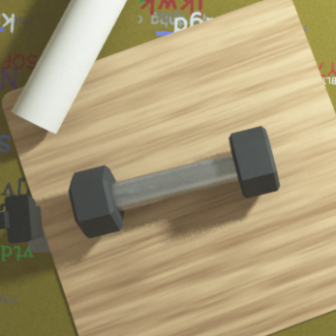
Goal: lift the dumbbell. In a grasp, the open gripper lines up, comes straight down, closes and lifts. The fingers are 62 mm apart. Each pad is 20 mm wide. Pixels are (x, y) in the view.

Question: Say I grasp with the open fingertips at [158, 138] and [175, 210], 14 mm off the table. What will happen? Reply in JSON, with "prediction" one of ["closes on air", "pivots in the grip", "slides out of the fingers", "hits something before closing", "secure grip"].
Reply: {"prediction": "secure grip"}
